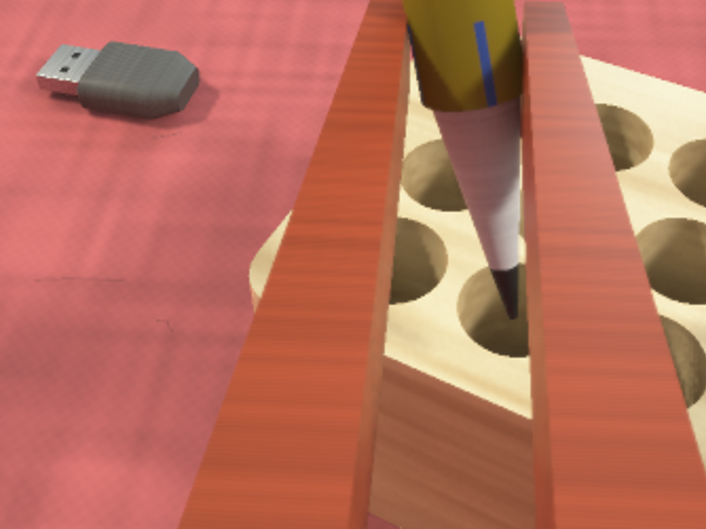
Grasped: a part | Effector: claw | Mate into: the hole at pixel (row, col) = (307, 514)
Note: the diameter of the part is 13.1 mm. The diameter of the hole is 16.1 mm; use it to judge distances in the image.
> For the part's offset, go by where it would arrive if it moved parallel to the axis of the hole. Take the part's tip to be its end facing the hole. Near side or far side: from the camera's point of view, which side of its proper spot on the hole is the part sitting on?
Near side
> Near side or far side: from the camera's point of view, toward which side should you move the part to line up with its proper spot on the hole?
Far side
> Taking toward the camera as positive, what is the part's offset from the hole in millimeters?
9.3 mm
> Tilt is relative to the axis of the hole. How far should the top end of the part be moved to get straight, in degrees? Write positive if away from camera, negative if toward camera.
-22.4°
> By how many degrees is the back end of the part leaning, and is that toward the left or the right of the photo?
12.9°, toward the left.
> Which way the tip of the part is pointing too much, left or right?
It points too much to the right.
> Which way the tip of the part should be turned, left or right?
It should be turned to the left.
